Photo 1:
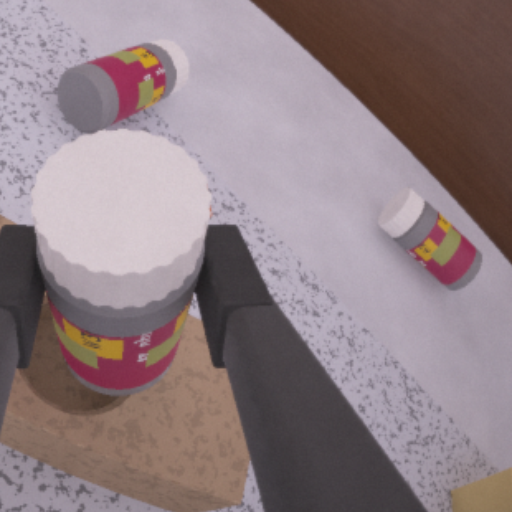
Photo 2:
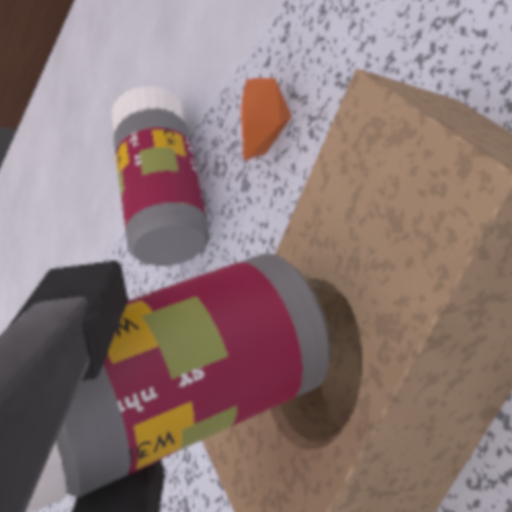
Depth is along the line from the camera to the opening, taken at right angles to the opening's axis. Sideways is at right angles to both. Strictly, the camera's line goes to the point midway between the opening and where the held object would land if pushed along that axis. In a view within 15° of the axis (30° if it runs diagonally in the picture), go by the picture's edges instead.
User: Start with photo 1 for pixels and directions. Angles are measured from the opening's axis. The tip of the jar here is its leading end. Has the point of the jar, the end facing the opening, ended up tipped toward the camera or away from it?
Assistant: Away from it

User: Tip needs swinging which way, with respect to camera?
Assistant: Toward the camera.

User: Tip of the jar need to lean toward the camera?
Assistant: Yes

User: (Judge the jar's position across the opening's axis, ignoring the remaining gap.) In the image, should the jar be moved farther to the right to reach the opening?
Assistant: No

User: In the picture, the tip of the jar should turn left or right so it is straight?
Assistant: left

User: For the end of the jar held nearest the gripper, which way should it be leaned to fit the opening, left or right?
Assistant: right

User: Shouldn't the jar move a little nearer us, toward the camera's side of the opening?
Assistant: Yes

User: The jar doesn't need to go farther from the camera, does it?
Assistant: No, it doesn't.
